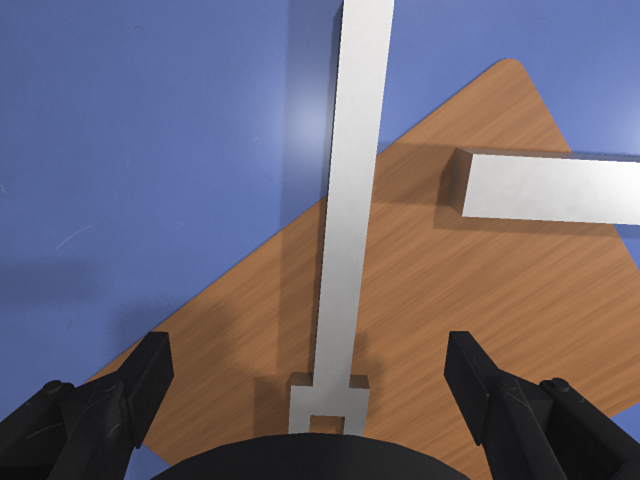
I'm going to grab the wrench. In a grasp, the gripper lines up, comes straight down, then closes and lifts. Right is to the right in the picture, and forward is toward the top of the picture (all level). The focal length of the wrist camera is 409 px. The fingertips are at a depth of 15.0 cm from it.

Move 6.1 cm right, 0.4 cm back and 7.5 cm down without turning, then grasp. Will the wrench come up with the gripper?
No

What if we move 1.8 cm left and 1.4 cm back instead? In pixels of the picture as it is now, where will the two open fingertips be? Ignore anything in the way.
(127, 387) and (394, 385)

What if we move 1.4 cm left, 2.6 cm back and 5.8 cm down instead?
(187, 328) and (381, 328)
